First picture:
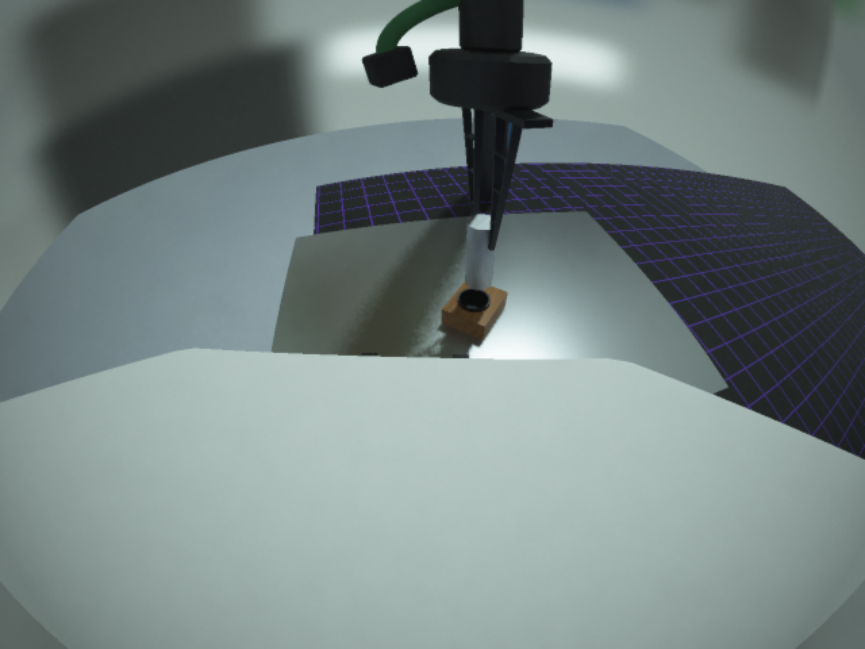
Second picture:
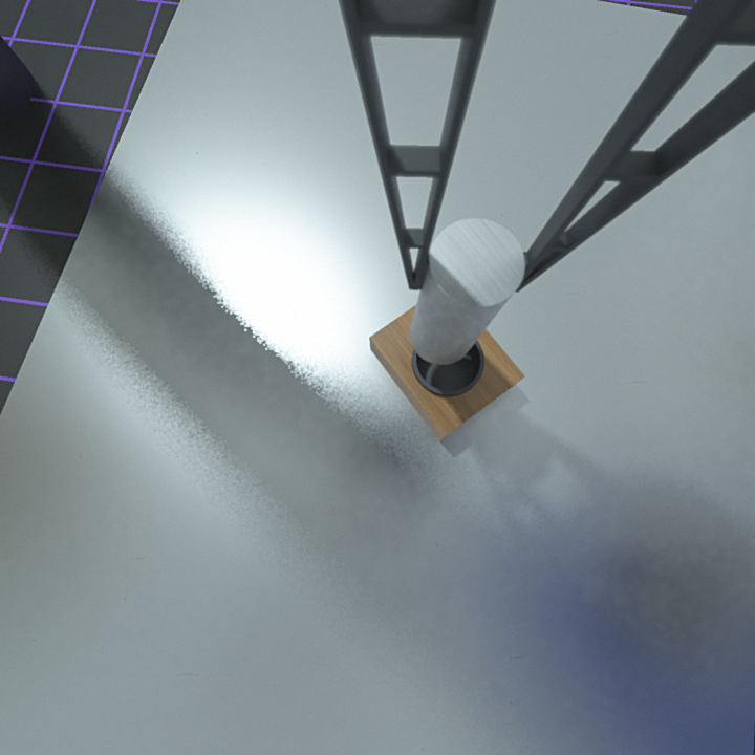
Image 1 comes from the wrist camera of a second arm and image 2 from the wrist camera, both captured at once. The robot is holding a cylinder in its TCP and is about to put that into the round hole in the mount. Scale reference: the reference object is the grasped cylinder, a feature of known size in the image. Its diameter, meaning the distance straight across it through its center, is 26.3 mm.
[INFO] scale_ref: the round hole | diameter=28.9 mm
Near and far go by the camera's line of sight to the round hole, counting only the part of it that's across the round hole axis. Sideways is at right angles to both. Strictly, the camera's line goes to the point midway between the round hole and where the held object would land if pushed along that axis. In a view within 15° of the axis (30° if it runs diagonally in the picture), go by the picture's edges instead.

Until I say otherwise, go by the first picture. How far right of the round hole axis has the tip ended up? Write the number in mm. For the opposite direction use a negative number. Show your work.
Tip at (478, 281), round hole at (474, 298)
Gap along the axis ≈ 16.3 mm
Pushed straight in, it lands at (477, 293)
Its miss has a component of 2.8 px right
Scale that way ≈ 1.01 px/mm
Offset = 2.8 / 1.01 = 2.8 mm
So: +2.8
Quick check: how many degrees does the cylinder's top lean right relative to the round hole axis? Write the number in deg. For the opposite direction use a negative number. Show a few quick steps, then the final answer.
Tip at (478, 281)
50 mm back along its center line: (481, 237)
If it were straight, that would be at (482, 236)
The difference has a component of 0.9 px left
At about 1.14 px/mm, that's 0.9 / 1.14 = 0.8 mm
Its top leans asin(0.8 / 50) = 1° that way, so its tip points right
So: -1
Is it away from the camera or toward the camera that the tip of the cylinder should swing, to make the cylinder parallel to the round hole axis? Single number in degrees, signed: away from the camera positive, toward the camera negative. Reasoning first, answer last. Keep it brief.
If it were straight, the cylinder would be seen about 52° from end-on
It's seen about 50° from end-on
Its top leans 52 - 50 = 2° toward the camera, so its tip points away from the camera
So: -2
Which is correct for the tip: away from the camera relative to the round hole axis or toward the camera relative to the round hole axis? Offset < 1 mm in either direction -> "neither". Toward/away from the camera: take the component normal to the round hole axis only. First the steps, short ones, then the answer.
The first picture: tip at (478, 281), round hole at (474, 298)
The second picture: tip at (441, 333), round hole at (448, 359)
Let g be the gap along the axis, d the offset away from the first picture's camera, and s the offset to the right in the first picture
s ≈ 2.8 mm
In the first picture it looks 17.3 mm out along the axis: 0.75 g + 0.66 d = 17.3
In the second picture it looks -7.4 mm across the axis (right is positive): -1.0 d + 0.07 s = -7.4
Solving: g = 16.4 mm, d = 7.6 mm
So: Away
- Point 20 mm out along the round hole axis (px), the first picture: (475, 282)
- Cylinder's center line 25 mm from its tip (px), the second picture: (451, 313)
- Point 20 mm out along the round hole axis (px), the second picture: (455, 345)
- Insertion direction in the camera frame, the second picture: [0.01, 0.24, 0.97]
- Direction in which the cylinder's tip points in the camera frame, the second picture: [-0.01, 0.21, 0.98]
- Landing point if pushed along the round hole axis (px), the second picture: (436, 345)
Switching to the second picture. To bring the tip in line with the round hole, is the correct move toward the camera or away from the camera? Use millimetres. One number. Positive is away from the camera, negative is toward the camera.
-3.7
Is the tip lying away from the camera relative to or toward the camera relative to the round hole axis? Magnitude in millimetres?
Away, 3.7 mm
